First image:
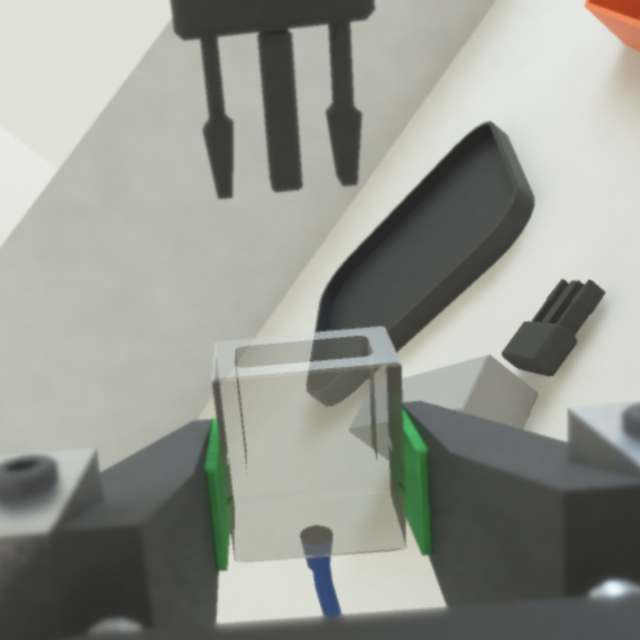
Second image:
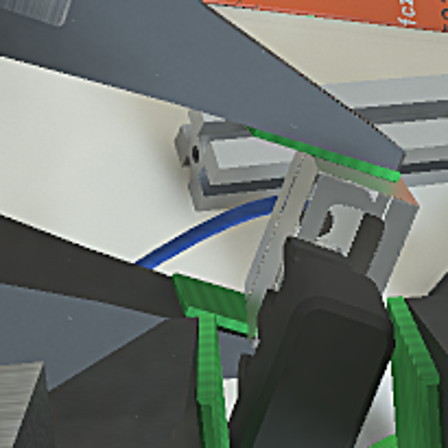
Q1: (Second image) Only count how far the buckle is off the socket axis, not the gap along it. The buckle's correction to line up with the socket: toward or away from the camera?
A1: Away
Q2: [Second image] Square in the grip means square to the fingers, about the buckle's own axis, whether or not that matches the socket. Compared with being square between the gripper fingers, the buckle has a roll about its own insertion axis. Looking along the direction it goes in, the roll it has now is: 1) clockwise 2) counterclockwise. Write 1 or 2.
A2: 1
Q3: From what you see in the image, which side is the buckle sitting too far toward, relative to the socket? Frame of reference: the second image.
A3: The left
